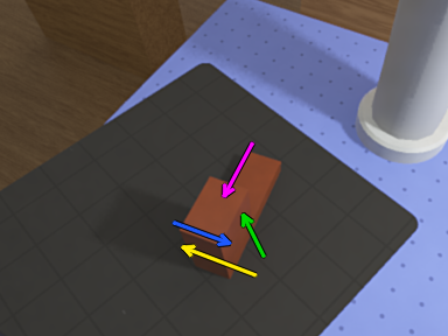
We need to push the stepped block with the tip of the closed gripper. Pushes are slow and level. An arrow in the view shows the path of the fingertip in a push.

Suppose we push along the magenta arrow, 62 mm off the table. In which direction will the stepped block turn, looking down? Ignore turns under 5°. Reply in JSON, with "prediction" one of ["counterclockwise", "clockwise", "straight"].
{"prediction": "straight"}
